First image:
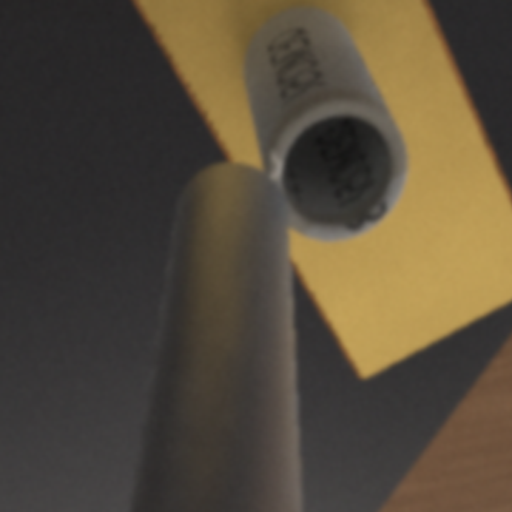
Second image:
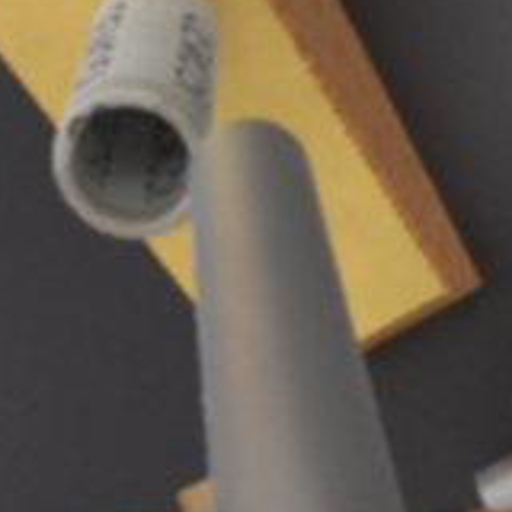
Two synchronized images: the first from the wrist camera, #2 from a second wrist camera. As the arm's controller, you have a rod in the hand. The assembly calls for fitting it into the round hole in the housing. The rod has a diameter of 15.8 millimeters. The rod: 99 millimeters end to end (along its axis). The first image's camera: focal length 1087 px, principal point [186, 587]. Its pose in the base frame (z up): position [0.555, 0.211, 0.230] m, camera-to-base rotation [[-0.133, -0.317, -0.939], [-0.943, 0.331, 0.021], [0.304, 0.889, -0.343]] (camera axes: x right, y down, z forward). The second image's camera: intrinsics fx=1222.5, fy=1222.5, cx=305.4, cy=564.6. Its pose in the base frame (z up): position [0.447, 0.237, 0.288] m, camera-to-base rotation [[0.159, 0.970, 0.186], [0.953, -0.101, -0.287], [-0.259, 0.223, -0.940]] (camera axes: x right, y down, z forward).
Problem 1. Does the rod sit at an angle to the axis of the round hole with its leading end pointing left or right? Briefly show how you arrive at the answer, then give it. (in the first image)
Leading end at [231, 219]
50 mm back along its center line: [221, 409]
If it were straight, that would be at [259, 408]
The difference has a component of 36.4 px left
At about 9.52 px/mm, that's 36.4 / 9.52 = 3.8 mm
Its rear end leans asin(3.8 / 50) = 4° that way, so its leading end points right
Final answer: right
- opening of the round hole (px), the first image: [337, 174]
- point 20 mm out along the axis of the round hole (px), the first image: [357, 229]
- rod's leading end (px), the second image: [249, 180]
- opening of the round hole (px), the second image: [131, 168]
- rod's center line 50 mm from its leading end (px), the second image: [287, 397]
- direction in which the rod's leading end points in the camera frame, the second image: [-0.11, -0.65, 0.75]
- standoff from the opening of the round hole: 9.9 mm
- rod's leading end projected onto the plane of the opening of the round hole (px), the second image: [250, 148]
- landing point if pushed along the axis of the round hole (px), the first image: [228, 192]
